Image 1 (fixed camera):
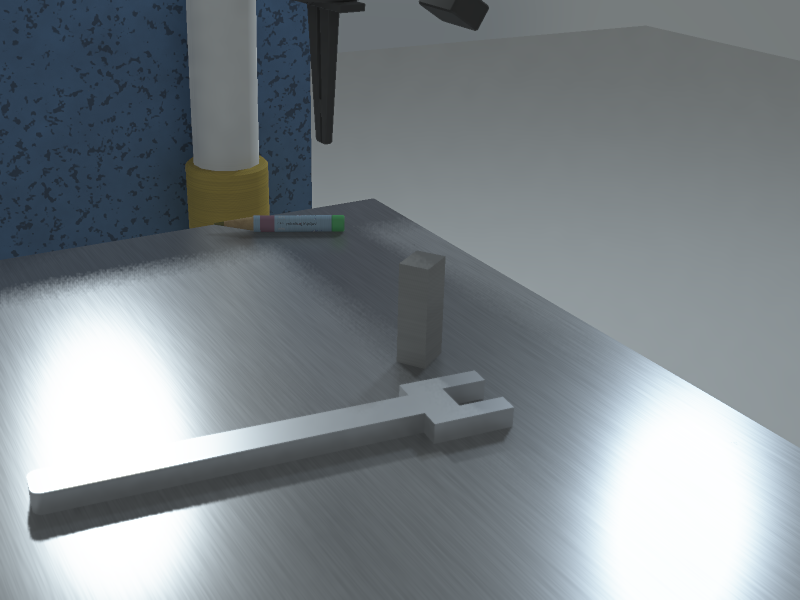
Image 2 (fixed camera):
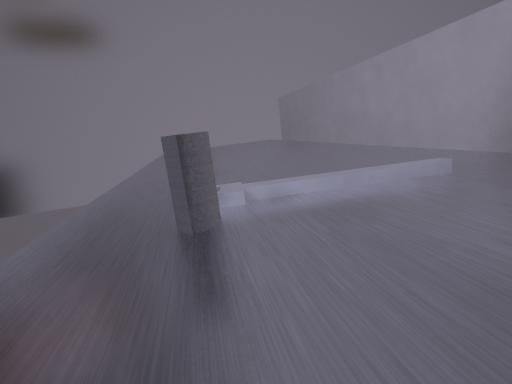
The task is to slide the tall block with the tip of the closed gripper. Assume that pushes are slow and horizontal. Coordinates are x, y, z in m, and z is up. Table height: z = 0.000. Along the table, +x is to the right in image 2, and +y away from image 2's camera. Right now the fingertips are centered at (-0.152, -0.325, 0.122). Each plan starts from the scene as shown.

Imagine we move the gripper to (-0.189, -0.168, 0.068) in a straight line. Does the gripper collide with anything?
Yes

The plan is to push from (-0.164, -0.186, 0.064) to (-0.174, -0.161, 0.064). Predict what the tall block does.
It starts to tip over.

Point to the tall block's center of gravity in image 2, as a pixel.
(192, 182)
